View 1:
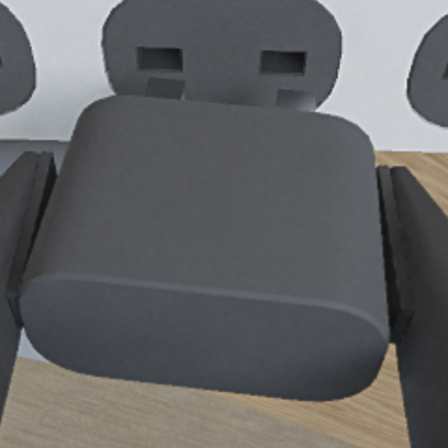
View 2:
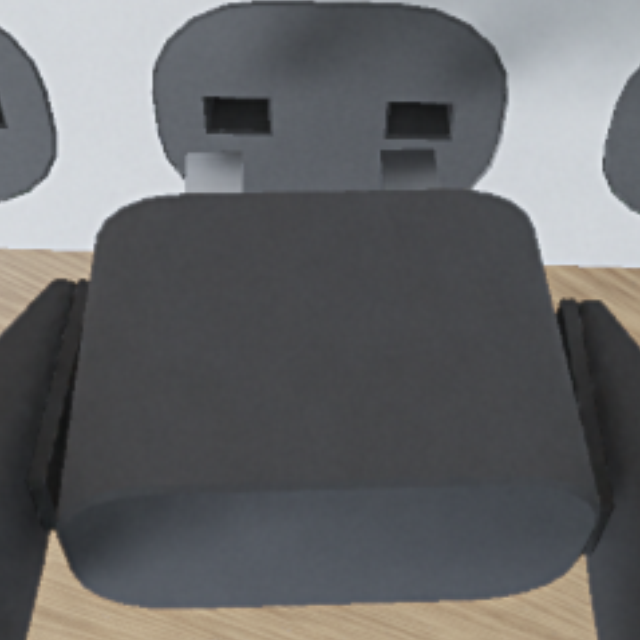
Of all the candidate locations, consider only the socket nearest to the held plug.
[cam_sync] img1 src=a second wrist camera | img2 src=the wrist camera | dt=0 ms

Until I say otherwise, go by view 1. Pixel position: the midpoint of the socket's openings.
(220, 61)
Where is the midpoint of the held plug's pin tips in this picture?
(231, 91)
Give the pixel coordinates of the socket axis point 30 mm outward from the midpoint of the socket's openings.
(216, 198)
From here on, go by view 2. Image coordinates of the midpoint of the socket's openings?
(329, 118)
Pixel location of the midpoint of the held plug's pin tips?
(310, 159)
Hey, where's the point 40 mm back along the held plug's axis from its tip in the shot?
(325, 478)
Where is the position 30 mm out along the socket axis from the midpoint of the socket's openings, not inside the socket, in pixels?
(320, 314)
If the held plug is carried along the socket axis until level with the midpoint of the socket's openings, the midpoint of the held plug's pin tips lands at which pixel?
(313, 118)
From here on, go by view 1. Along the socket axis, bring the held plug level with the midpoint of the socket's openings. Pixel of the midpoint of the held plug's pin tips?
(231, 62)
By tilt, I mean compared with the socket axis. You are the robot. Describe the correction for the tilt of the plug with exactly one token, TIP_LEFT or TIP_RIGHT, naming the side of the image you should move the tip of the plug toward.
TIP_LEFT
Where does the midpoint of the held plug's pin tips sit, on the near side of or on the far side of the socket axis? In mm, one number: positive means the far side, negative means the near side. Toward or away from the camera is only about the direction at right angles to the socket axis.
0
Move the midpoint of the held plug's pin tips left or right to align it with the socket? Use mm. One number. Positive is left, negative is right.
2
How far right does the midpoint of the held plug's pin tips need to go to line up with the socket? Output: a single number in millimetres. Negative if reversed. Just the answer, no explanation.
-2
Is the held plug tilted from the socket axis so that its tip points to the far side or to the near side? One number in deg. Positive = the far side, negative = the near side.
3
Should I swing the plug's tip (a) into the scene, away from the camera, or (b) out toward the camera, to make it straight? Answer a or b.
b
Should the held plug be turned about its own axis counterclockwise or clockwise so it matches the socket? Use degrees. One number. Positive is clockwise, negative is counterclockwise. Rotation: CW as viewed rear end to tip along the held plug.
-1
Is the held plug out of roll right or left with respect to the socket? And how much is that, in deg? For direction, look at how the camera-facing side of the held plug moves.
right, 1 deg
